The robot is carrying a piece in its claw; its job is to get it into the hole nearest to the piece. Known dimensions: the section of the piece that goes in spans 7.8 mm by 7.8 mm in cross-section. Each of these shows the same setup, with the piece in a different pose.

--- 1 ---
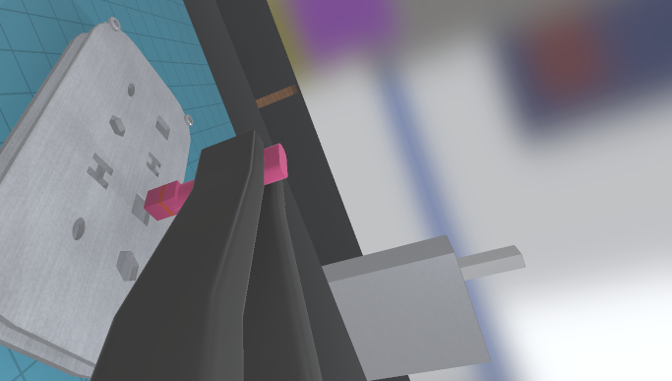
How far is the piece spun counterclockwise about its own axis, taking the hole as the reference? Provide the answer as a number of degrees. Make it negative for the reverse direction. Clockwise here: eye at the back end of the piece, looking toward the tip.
0.0
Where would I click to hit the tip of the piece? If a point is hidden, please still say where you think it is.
(152, 206)
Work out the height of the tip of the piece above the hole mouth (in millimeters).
4.2 mm

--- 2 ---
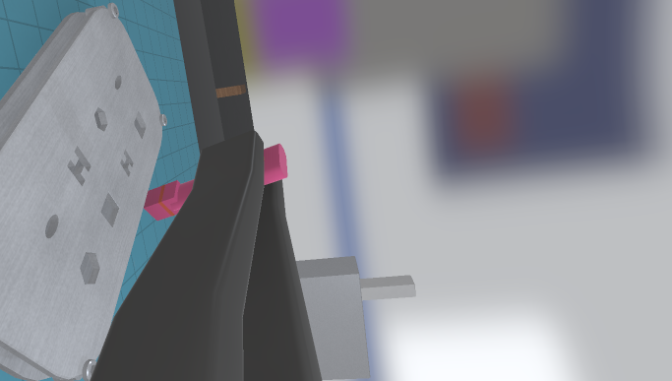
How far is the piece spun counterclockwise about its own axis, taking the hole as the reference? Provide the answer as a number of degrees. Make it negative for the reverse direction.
0.0
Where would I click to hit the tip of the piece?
(152, 206)
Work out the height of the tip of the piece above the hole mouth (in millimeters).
12.9 mm

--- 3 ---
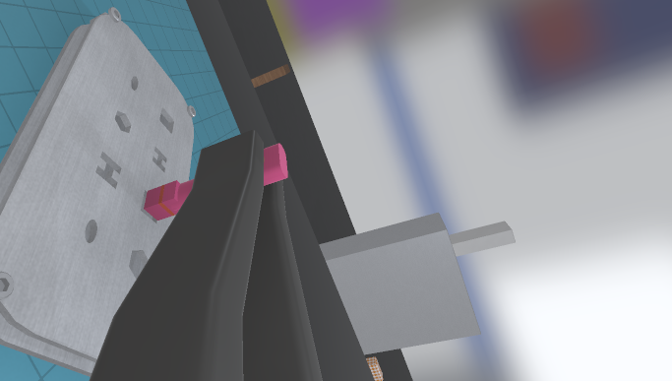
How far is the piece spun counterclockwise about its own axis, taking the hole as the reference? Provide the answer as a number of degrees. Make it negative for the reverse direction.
0.0
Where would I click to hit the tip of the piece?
(151, 206)
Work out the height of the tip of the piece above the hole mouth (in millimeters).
0.3 mm

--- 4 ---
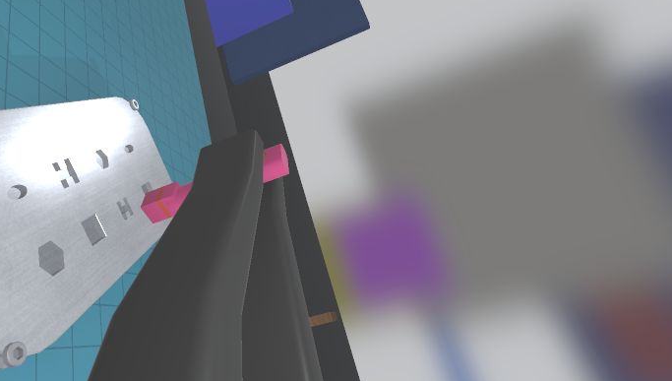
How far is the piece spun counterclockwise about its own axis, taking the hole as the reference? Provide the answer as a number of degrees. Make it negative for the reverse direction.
21.9
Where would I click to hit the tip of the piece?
(148, 208)
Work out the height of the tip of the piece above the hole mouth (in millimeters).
20.7 mm

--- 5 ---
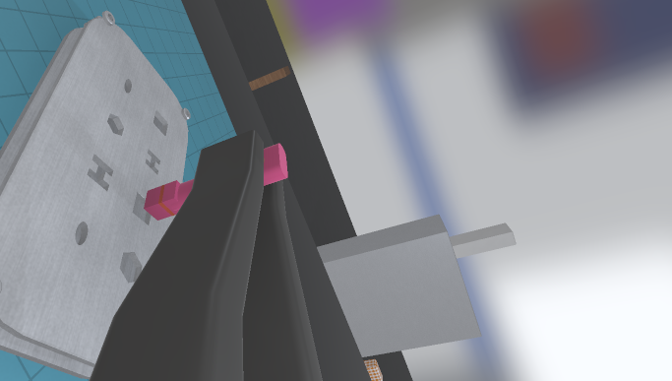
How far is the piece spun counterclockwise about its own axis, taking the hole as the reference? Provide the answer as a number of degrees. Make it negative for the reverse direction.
0.0
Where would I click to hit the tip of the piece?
(152, 205)
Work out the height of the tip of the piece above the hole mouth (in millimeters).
3.5 mm

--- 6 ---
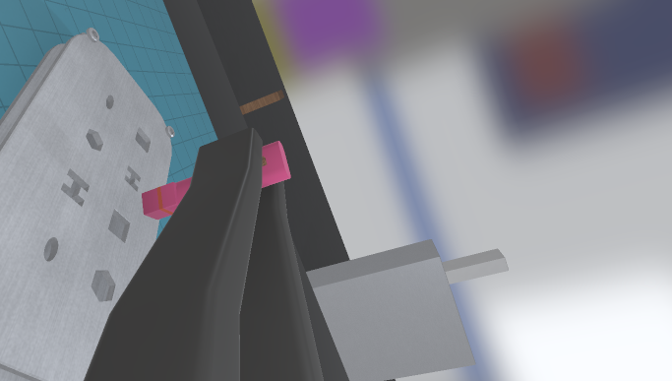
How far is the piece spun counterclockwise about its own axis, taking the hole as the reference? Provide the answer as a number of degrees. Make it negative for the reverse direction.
23.4
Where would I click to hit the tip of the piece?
(148, 207)
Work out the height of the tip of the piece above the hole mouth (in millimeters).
11.2 mm

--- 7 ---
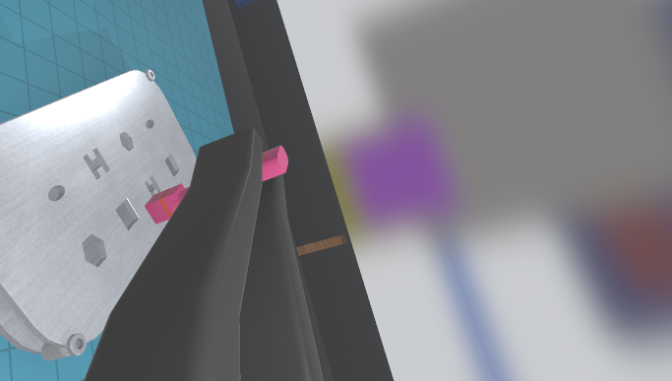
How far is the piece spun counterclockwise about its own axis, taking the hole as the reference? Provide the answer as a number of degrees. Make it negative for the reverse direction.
0.7
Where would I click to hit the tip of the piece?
(154, 209)
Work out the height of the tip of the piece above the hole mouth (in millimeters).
12.6 mm

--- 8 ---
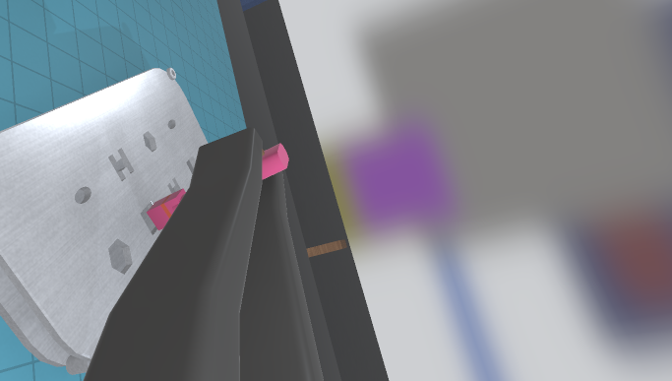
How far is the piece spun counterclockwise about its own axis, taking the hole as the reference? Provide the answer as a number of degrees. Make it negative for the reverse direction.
-1.2
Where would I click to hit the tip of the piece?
(156, 216)
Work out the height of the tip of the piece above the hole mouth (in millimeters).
1.5 mm
